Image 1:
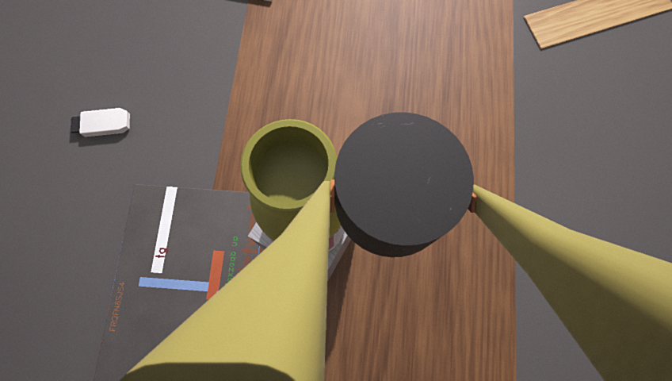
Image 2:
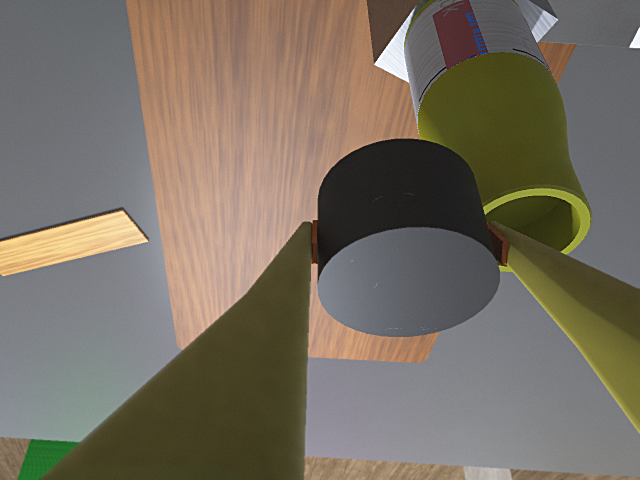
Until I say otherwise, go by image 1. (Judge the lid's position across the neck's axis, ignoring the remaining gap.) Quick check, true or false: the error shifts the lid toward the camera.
True

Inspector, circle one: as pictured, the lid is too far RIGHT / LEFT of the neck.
Right
